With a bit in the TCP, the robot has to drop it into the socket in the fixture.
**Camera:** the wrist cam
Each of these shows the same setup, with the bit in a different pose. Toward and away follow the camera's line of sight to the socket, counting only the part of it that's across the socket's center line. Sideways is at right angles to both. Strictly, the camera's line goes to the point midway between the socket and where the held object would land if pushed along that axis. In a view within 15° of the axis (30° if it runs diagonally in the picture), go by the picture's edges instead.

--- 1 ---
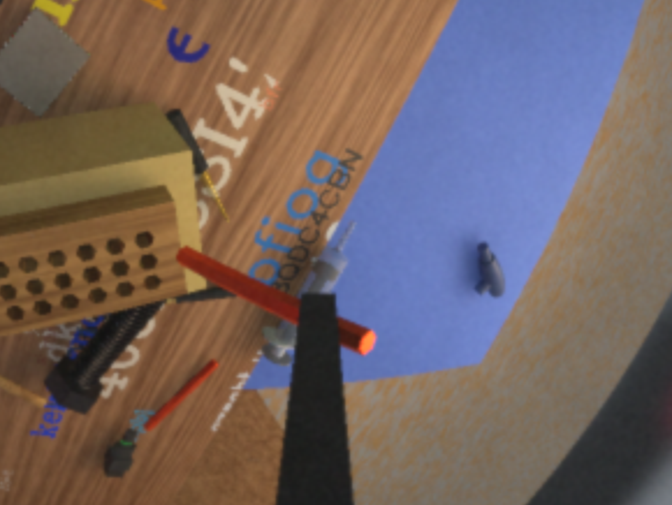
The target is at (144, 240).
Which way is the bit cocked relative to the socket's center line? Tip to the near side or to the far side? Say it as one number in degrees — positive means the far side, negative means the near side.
+2.0

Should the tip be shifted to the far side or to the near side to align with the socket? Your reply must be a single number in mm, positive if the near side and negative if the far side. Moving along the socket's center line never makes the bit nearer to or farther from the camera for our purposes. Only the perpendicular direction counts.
-0.2

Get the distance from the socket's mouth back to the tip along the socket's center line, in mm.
19.0 mm

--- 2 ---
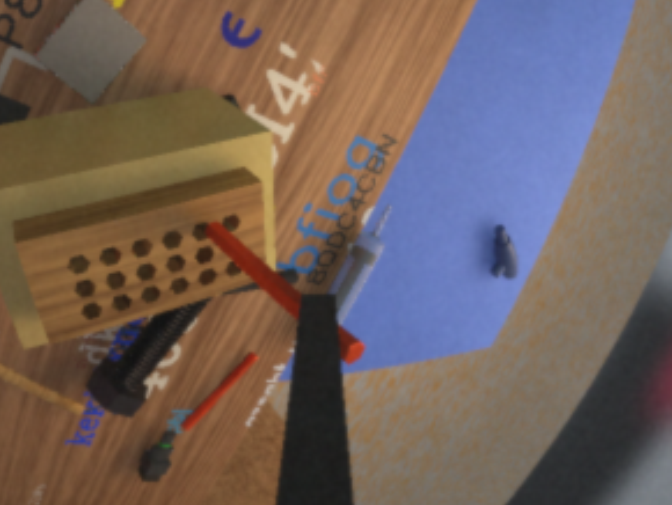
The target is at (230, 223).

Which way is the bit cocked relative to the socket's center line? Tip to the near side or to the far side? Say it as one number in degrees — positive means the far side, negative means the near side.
+0.4

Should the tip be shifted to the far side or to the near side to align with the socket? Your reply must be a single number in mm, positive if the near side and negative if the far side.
-4.1

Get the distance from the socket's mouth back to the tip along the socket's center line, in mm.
1.2 mm
